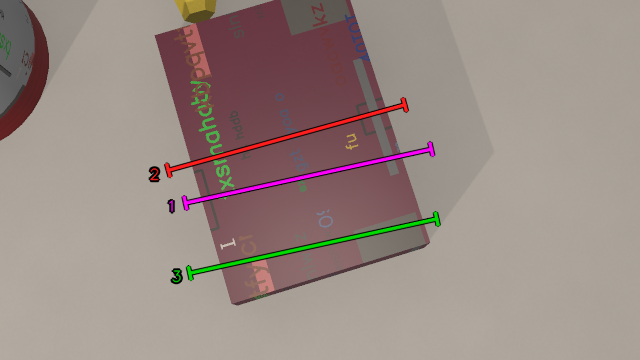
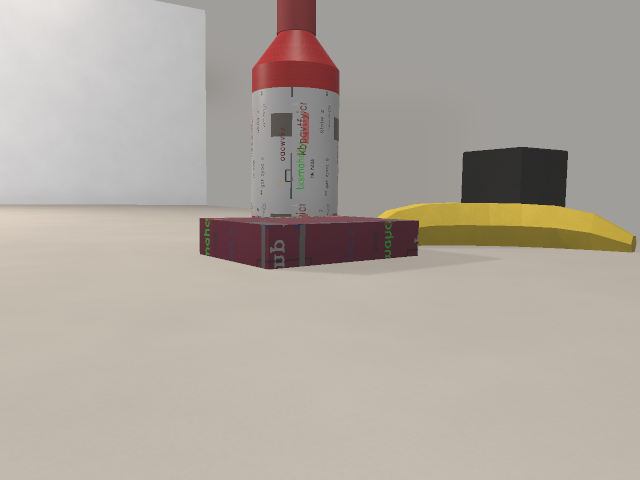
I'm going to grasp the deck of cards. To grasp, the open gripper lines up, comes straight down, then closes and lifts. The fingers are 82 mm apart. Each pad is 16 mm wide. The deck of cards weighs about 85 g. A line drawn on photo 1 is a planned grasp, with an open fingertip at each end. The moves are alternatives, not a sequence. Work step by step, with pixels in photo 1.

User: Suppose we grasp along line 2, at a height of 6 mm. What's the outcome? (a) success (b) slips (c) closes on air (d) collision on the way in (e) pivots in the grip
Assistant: Open fingertips: [168, 170] and [404, 104]
Way in: clear.
The fingers overlap it by 13 mm from their tips.
Width at the pads: 64 mm
Once gripped, the pads press on it head-on.
Weight: about 85 g
Center of mass: [290, 142], 3 mm horizontally from the middle of where it's gripped
The pads can hold that.
Answer: a

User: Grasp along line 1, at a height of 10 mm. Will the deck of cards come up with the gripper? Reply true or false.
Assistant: Open fingertips: [185, 203] and [431, 149]
Way in: clear.
The fingers overlap it by 8 mm from their tips.
Width at the pads: 65 mm
Once gripped, the pads press on it about 5° from head-on.
Weight: about 85 g
Center of mass: [290, 142], 13 mm horizontally from the middle of where it's gripped
The pads can hold that.
Answer: true
